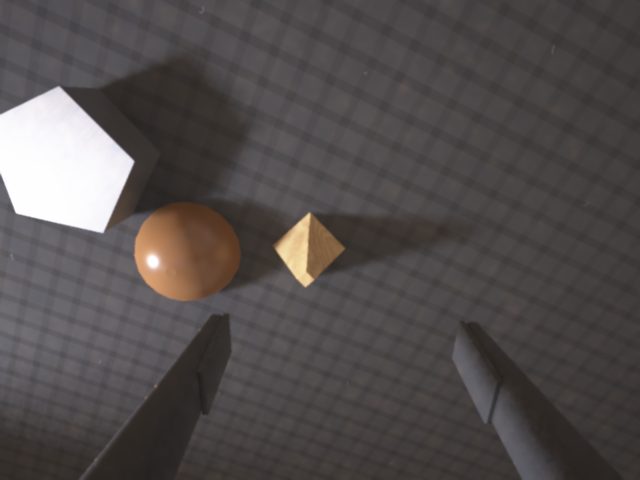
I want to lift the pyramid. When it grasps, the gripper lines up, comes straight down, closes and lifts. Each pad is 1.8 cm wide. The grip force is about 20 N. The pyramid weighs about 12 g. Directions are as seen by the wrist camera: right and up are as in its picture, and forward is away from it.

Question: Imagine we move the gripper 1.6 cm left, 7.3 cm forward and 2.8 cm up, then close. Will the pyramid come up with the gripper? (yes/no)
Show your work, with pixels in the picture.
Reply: Open fingertips: (234, 253) and (381, 258)
Their height above the table: 2.3 cm
Way in: clear.
The fingers overlap it by 2.3 cm from their tips.
Width at the pads: 2.7 cm
Once gripped, the pads press on it about 25° from head-on.
Weight: about 12 g
Center of mass: (308, 255), 0.2 cm horizontally from the middle of where it's gripped
The pads can hold that.
Answer: yes

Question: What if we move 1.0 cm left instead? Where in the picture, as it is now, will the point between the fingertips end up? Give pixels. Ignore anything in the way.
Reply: (316, 336)

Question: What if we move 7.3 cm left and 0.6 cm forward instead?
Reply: (160, 332)

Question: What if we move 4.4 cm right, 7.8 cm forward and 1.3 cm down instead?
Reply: (407, 323)

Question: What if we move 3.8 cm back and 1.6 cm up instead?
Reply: (351, 314)
